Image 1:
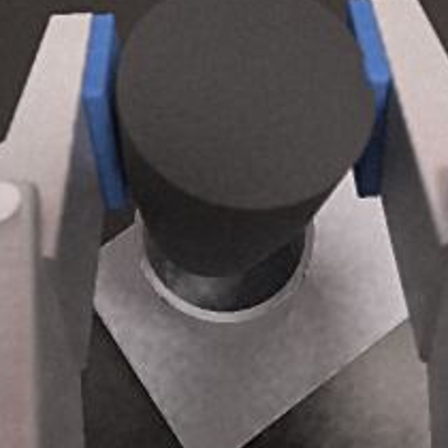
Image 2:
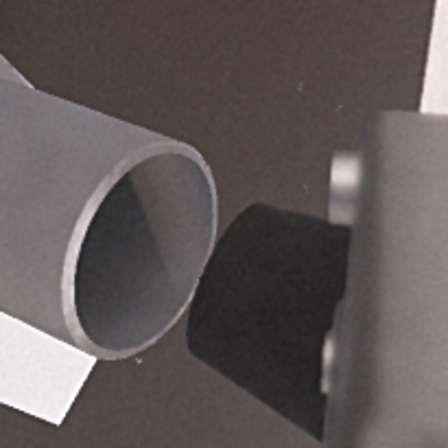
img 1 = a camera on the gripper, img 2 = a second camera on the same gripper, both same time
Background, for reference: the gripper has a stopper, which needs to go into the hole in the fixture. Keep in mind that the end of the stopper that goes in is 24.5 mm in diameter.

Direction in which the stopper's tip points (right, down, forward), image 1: [-0.03, 0.50, 0.87]
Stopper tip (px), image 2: [231, 280]
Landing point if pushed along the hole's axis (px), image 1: [215, 227]
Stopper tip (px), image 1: [211, 209]
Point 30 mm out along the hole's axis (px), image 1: [214, 174]
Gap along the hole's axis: 12 mm
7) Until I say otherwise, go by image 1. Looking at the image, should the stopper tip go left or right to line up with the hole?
Right
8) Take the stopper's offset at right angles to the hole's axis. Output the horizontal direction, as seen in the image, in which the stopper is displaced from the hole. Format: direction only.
left
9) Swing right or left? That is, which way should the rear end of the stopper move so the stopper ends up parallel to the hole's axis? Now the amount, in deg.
Left, 8°
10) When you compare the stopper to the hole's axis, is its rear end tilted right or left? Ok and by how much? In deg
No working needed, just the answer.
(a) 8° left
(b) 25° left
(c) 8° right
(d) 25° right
c
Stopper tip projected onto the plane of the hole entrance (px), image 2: [149, 245]
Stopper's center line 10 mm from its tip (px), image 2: [309, 315]
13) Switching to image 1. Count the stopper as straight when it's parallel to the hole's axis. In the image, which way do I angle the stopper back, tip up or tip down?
Tip up
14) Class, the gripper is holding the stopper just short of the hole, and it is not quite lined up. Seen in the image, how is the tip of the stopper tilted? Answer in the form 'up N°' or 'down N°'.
down 6°
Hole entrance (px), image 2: [150, 254]
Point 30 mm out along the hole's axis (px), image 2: [369, 346]
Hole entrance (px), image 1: [223, 227]
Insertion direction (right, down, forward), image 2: [-0.87, -0.35, 0.35]
